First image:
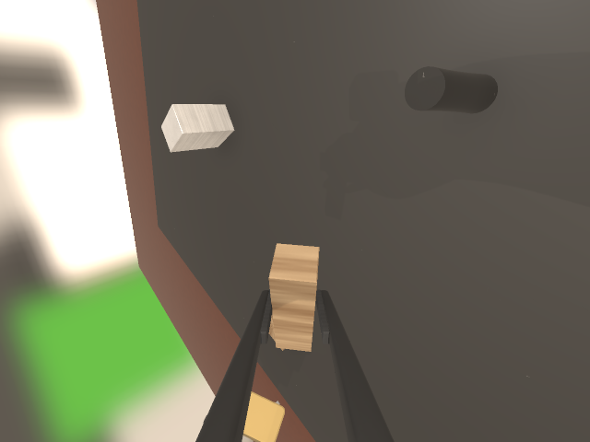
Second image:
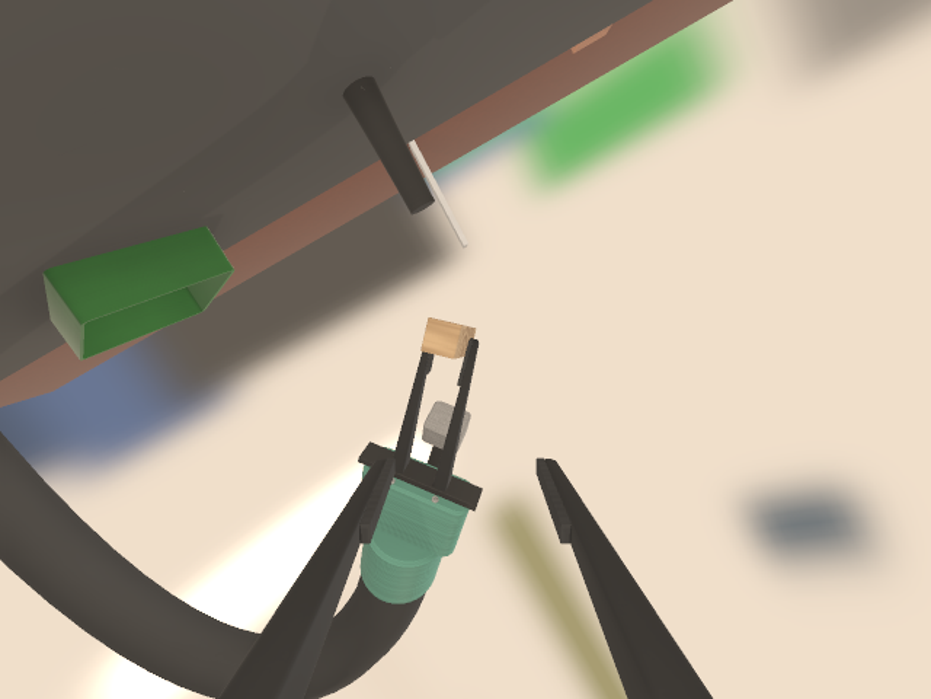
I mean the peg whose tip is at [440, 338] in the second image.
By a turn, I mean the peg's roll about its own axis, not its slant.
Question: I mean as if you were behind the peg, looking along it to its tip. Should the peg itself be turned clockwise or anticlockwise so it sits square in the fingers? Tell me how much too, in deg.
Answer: 7° anticlockwise
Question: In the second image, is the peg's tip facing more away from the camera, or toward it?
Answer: Toward
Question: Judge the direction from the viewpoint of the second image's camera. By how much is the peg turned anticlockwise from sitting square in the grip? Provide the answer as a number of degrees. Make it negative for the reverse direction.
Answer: +7
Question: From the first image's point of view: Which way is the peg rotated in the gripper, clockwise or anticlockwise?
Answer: Clockwise
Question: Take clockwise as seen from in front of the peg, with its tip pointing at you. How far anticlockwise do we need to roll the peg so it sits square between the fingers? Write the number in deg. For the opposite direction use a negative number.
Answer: -7
